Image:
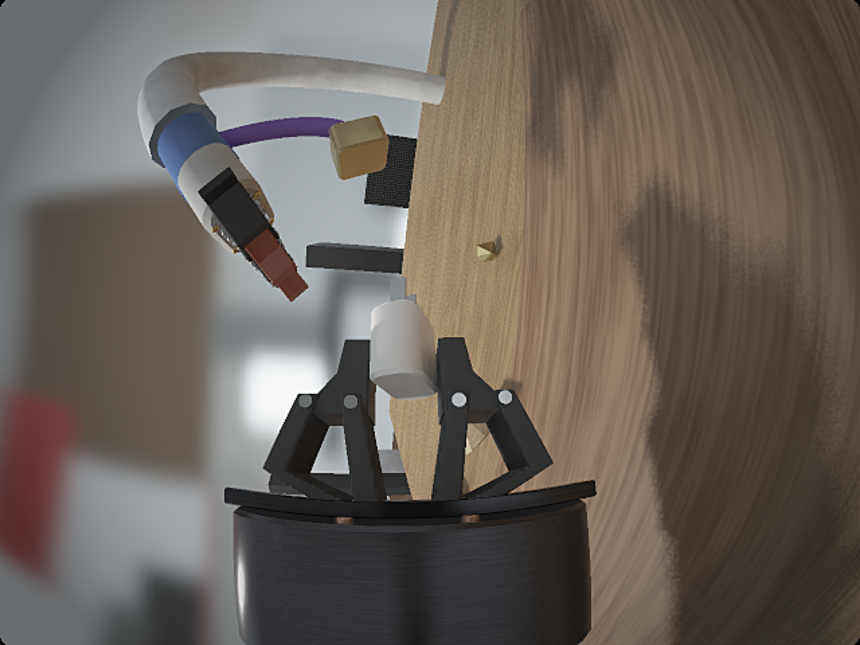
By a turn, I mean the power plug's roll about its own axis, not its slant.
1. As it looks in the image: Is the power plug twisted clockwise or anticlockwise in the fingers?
Anticlockwise
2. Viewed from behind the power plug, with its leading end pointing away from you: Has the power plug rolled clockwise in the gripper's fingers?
No
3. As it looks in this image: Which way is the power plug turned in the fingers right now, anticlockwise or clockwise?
Anticlockwise
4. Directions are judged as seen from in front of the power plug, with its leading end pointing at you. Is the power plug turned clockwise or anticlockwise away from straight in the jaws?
Clockwise
